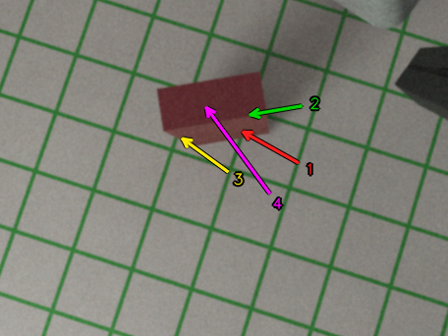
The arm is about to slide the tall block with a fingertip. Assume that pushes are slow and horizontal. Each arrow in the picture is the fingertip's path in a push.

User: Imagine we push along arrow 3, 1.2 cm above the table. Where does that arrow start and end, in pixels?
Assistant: From [227, 171] to [182, 138]

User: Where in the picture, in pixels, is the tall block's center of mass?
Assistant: [221, 114]

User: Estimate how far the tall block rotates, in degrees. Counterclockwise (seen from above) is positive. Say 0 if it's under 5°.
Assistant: -26
